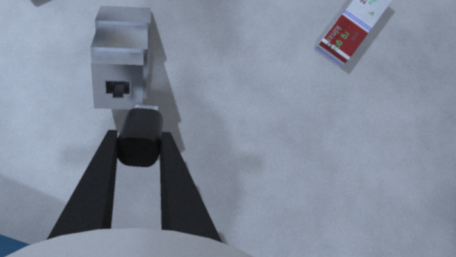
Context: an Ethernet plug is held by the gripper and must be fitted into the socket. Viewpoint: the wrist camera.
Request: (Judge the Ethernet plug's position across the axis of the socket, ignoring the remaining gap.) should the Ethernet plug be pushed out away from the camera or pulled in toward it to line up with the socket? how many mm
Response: pulled in toward the camera, 11.5 mm

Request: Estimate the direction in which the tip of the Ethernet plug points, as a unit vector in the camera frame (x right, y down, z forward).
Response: [0.03, -0.46, 0.89]

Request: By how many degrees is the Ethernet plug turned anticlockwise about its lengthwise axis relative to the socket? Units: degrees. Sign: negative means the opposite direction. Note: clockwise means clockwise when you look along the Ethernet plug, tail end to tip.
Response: -1

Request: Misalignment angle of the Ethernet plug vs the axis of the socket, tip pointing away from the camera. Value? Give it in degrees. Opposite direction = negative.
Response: 9

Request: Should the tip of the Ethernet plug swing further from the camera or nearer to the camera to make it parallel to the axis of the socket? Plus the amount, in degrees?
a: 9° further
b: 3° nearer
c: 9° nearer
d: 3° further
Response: c

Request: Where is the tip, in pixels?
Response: (146, 111)

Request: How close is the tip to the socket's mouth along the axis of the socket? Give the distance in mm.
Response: 1.1 mm

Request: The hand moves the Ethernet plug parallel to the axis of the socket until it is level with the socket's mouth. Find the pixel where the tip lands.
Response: (146, 110)

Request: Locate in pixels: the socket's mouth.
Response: (117, 87)
